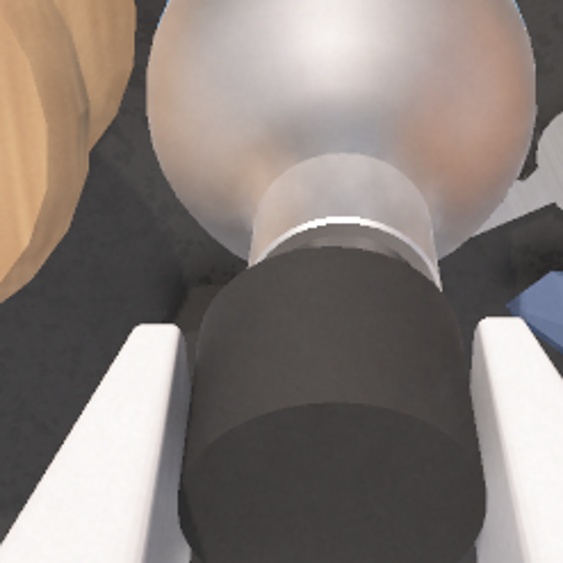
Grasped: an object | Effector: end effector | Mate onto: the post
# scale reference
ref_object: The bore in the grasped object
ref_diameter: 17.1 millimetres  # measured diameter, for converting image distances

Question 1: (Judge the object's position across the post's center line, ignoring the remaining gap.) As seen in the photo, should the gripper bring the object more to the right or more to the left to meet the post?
It should bring it more to the right.

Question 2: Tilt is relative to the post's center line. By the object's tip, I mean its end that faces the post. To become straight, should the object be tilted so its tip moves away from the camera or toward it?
It should be tilted so its tip moves away from the camera.

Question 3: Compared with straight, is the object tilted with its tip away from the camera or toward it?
It's tilted with its tip toward the camera.
